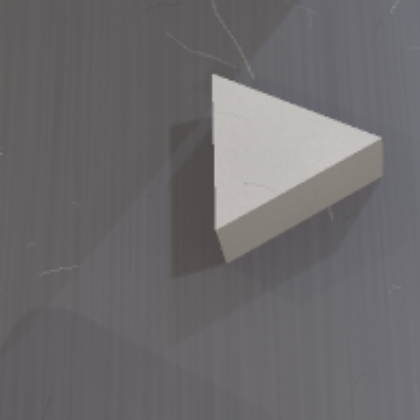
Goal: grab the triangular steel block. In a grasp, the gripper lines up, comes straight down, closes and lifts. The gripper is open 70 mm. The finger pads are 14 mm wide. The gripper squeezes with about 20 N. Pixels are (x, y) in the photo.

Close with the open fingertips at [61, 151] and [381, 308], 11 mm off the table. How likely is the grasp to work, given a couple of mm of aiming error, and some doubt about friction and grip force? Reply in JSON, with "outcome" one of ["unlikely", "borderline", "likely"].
{"outcome": "borderline"}
